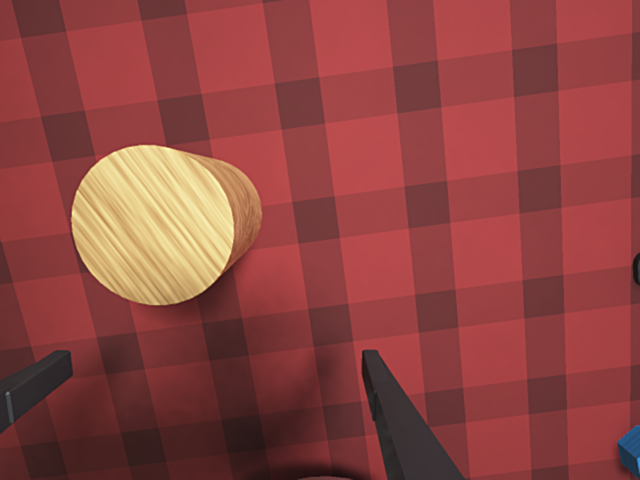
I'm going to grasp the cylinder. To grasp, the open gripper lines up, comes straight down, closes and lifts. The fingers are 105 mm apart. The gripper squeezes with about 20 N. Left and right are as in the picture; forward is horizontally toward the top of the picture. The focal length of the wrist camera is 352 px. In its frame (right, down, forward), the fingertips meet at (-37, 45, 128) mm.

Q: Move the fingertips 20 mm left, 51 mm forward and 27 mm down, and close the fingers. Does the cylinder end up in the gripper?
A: Yes.

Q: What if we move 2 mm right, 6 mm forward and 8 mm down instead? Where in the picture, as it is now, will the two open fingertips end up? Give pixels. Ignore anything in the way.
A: (91, 338) and (364, 338)

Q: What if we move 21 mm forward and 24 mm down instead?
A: (105, 288) and (355, 288)

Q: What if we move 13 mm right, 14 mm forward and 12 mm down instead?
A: (124, 314) and (391, 314)

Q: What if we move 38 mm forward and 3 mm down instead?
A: (64, 258) and (361, 258)
